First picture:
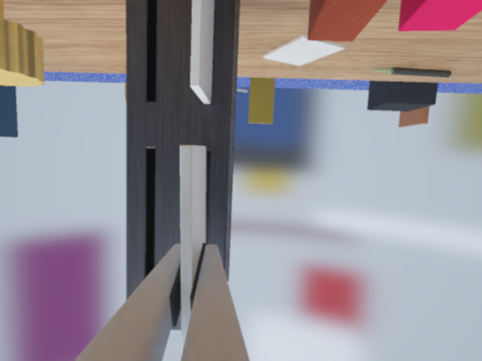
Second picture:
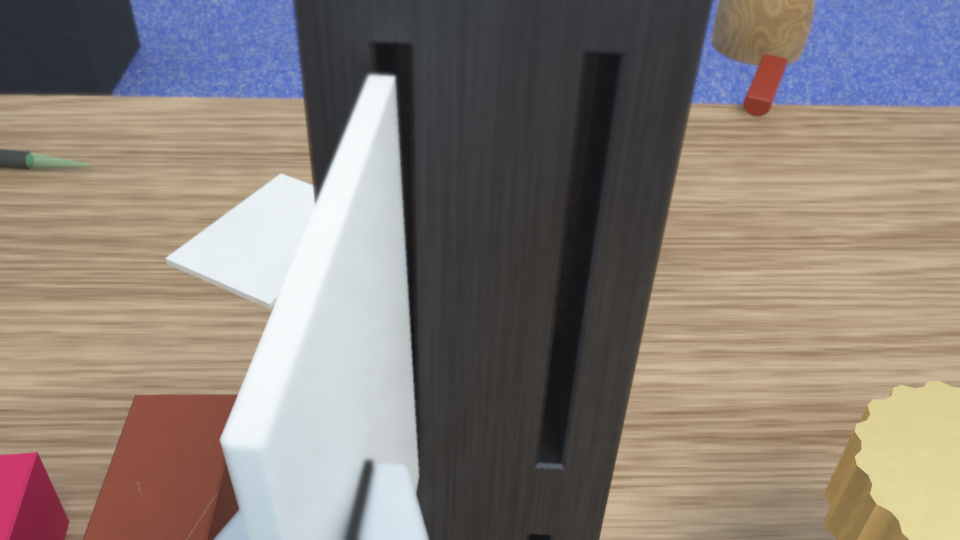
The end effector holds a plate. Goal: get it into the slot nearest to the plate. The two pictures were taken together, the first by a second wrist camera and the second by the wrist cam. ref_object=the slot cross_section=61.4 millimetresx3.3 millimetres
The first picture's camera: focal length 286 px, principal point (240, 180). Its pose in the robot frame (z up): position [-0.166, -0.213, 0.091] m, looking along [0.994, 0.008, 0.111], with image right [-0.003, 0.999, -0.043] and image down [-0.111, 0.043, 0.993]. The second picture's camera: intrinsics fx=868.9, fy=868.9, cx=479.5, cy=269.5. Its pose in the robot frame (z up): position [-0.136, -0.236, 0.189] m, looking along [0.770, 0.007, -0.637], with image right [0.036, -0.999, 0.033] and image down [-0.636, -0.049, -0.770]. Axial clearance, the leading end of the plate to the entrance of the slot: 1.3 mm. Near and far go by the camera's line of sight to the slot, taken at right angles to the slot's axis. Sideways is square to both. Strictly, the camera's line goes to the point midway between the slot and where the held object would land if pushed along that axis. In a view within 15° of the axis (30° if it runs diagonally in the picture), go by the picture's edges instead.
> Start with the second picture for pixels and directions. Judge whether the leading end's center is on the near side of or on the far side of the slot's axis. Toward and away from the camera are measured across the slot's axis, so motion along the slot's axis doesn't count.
far side
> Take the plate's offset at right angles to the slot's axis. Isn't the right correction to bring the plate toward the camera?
Yes
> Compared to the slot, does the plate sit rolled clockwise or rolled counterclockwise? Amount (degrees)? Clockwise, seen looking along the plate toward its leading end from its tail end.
2 deg counterclockwise
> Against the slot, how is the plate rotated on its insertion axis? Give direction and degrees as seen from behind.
Anticlockwise 2°
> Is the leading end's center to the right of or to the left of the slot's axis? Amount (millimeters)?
0.3 mm right
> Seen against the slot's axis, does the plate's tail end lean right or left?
left
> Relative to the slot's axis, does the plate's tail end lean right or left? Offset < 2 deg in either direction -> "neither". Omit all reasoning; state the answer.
left
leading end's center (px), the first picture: (202, 227)
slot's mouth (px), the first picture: (202, 231)
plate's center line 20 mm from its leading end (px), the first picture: (197, 245)
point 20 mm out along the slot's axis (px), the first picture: (194, 250)
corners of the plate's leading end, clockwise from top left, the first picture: (199, 146), (205, 146), (205, 303), (199, 303)
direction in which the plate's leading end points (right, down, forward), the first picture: [-0.06, -0.11, 0.99]
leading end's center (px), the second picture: (398, 312)
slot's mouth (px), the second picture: (399, 292)
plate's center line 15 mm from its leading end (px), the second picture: (375, 409)
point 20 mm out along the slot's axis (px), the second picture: (377, 425)
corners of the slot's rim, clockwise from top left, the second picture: (373, 45), (408, 47), (416, 459), (393, 458)
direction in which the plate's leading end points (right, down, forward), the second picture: [0.09, -0.63, 0.77]
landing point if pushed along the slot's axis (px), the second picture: (400, 305)
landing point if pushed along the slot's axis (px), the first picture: (202, 226)
